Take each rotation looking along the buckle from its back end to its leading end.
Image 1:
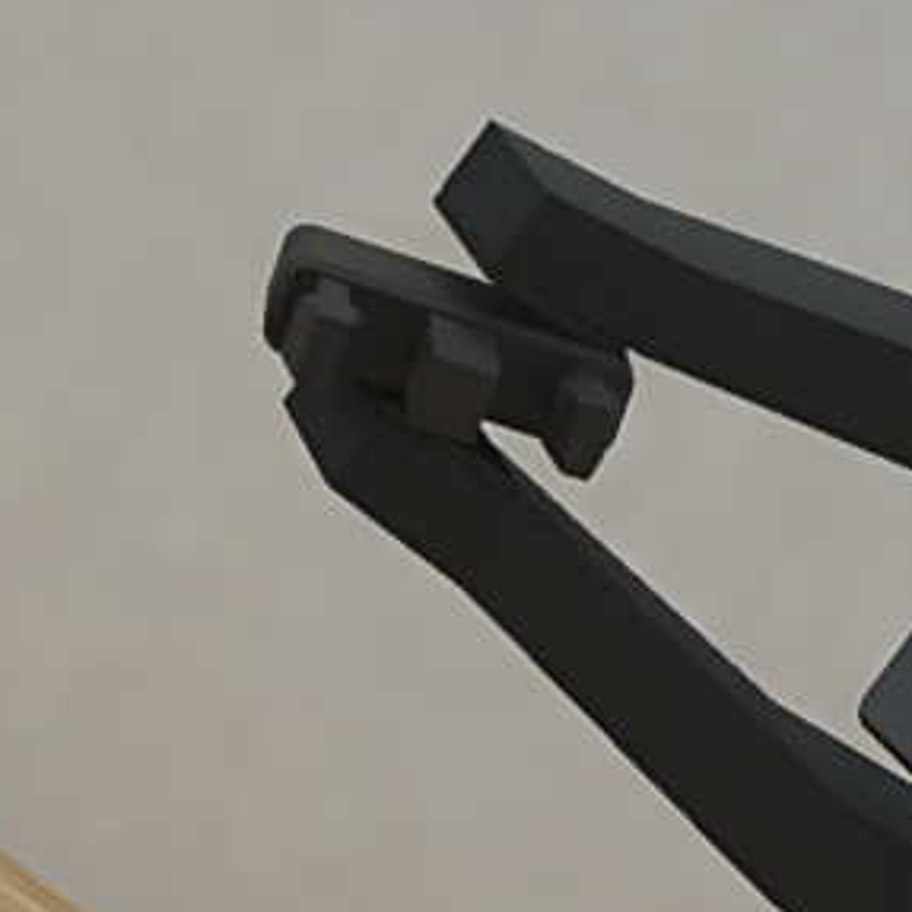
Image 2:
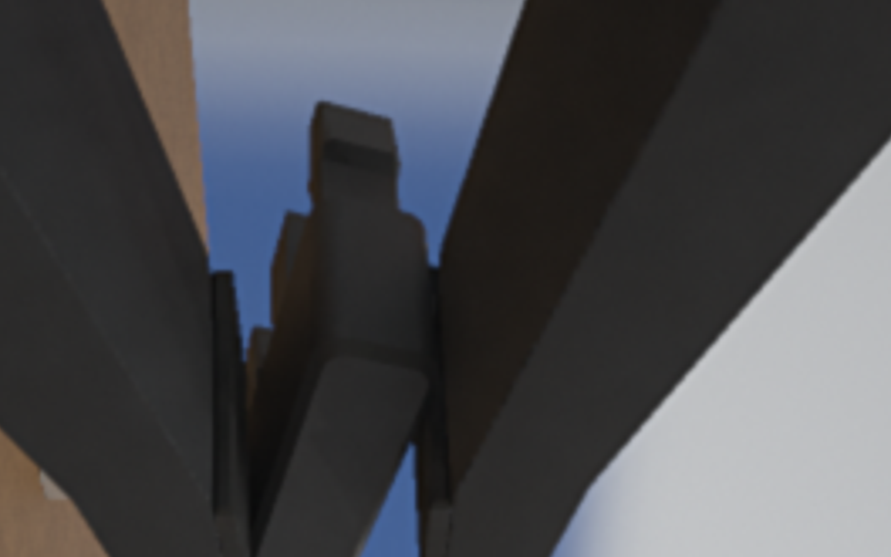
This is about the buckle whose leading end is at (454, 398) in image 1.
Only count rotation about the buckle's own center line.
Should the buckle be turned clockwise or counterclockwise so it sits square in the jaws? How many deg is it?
Counterclockwise, 17°
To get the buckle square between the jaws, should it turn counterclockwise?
Yes
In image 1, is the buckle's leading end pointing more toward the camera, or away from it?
Toward
